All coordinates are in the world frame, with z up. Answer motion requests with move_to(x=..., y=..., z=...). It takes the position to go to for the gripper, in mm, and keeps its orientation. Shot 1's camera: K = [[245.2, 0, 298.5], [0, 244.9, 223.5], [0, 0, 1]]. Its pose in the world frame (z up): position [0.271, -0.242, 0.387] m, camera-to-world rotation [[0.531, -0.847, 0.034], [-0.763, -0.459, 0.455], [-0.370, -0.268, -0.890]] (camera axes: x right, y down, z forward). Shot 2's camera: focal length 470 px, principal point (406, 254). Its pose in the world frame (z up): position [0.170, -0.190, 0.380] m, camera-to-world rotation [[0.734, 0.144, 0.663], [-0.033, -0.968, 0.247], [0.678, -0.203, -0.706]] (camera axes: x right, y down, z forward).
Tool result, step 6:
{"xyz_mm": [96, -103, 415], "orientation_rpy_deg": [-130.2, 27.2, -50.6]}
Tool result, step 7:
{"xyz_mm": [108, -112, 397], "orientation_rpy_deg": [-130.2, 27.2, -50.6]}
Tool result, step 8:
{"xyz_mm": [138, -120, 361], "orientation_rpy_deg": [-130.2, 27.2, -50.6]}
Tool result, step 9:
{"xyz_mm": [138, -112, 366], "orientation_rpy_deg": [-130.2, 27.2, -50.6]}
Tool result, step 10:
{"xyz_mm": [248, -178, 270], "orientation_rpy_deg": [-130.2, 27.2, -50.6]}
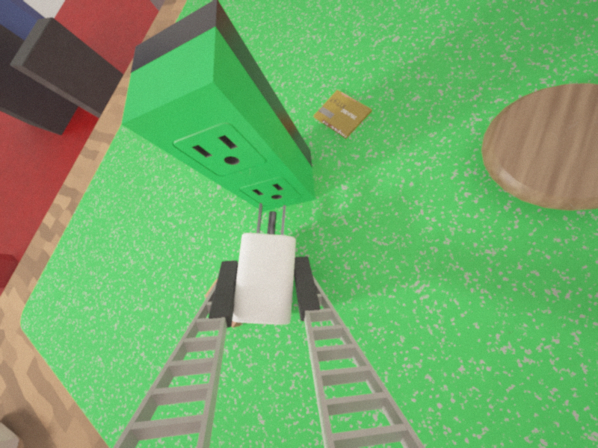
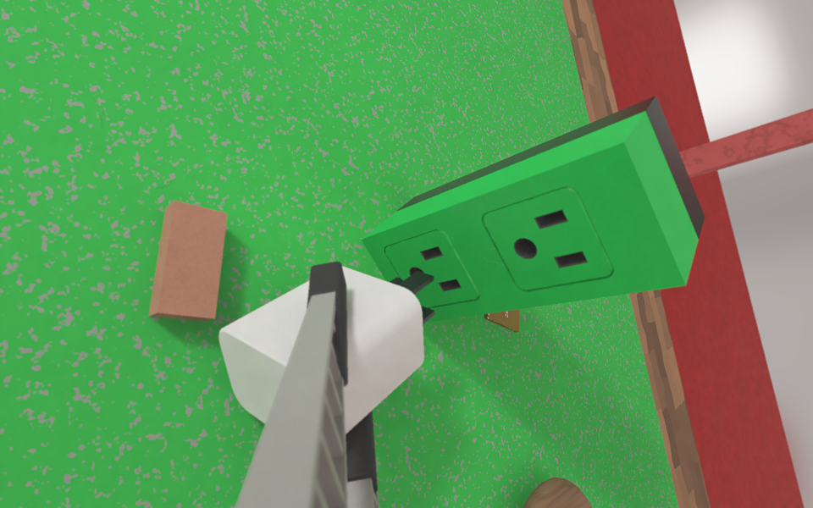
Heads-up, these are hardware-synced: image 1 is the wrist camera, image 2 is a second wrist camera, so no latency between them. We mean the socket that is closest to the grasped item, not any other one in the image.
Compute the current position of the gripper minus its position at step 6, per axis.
[152, -75, -145]

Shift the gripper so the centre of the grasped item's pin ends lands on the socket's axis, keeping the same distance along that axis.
move_to(x=248, y=-178, z=270)
